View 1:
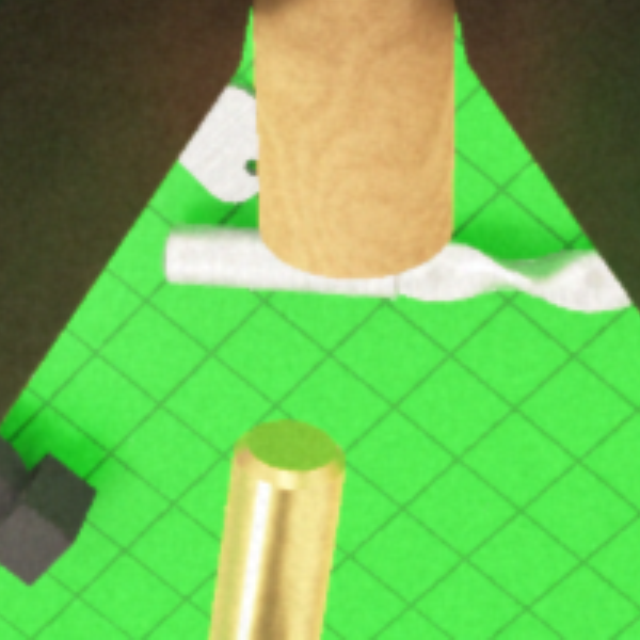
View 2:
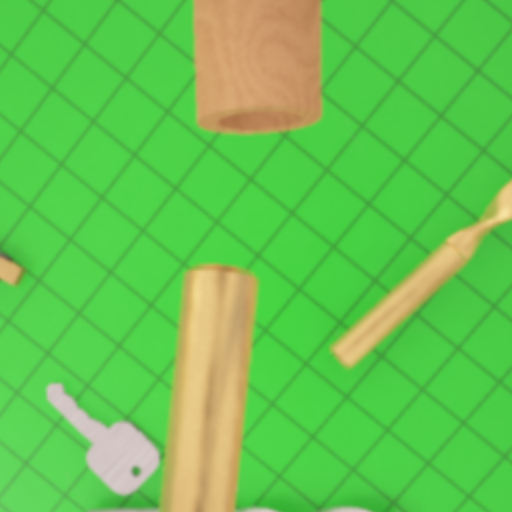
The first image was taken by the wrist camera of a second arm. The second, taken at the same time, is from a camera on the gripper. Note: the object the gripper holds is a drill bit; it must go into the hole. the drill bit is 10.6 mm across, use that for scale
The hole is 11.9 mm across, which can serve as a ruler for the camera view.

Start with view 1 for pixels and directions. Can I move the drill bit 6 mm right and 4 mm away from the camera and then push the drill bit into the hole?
Not yet. Tilt the drill bit's back end 8 deg right and 7 deg away from the camera, pivoting on its leading end. Then make that move, and push it straight in.
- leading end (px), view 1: (291, 445)
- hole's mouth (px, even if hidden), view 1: (356, 225)
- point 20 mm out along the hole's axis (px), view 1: (358, 406)
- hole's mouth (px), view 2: (259, 120)
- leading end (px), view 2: (222, 270)
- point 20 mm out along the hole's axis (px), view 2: (261, 262)
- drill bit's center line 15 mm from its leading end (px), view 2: (211, 375)
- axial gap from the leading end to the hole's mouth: 21 mm
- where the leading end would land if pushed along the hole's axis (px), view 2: (218, 115)
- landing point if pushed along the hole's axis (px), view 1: (286, 250)

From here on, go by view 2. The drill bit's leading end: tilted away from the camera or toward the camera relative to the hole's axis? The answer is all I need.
away

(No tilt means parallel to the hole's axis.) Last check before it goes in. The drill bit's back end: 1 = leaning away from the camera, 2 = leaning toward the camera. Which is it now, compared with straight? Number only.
2

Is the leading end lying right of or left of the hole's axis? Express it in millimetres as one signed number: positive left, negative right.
6

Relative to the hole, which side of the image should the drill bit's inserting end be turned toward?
Left

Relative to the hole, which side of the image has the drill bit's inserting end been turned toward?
Right
